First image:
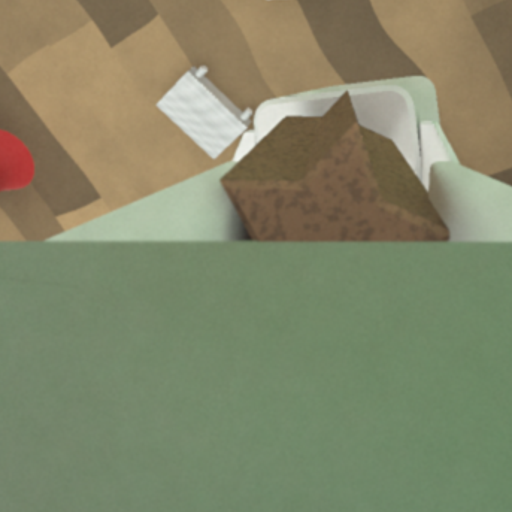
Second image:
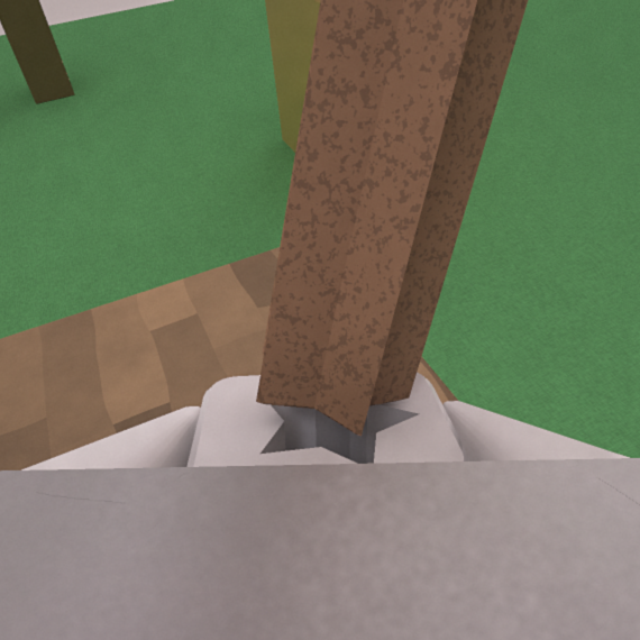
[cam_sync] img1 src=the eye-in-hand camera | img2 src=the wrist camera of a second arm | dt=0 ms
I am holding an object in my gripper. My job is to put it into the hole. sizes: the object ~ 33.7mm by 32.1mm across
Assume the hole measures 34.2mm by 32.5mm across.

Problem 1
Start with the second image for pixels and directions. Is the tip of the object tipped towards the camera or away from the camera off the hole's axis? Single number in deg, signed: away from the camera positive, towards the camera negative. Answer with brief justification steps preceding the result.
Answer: If it were straight, the object would be seen about 60° from end-on
It's seen about 61° from end-on
Its back end leans 61 - 60 = 1° away from the camera, so its tip points towards the camera
Answer: -1
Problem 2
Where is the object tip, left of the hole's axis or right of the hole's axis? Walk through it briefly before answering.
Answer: Tip at (326, 389), hole at (332, 418)
Gap along the axis ≈ 3.6 mm
Pushed straight in, it lands at (326, 404)
Its miss has a component of 5.9 px left
Scale that way ≈ 4.81 px/mm
Offset = 5.9 / 4.81 = 1.2 mm
Answer: Left
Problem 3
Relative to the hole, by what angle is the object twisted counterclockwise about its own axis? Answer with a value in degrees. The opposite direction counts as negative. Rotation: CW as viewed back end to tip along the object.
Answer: -2
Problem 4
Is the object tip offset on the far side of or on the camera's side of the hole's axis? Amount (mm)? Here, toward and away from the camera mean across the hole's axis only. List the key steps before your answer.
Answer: The second image: tip at (326, 389), hole at (332, 418)
The first image: tip at (335, 144), hole at (342, 160)
Let g be the gap along the axis, d the offset away from the second image's camera, and s the offset to the right in the second image
s ≈ -1.2 mm
In the second image it looks 6.0 mm out along the axis: 0.84 g + 0.54 d = 6.0
In the first image it looks -5.2 mm across the axis (down is positive): -0.83 d + 0.55 s = -5.2
Solving: g = 3.6 mm, d = 5.5 mm
Answer: 5.5 mm to the far side
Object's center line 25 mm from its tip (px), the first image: (334, 154)
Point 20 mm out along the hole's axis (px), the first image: (328, 170)
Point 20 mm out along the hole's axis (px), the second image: (331, 328)
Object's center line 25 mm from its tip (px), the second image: (351, 278)
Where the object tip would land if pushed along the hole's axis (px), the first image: (337, 143)
